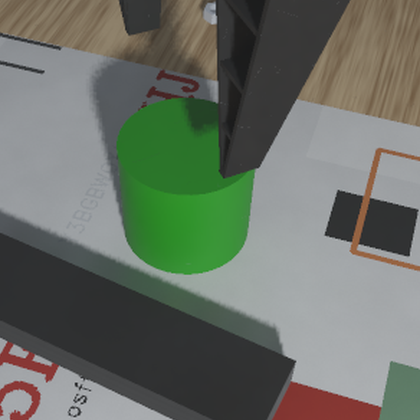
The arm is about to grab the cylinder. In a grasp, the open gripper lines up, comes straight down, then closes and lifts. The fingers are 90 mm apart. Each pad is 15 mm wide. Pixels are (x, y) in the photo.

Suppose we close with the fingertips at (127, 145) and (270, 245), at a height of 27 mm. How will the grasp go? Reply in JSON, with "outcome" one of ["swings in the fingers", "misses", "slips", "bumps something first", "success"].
{"outcome": "success"}
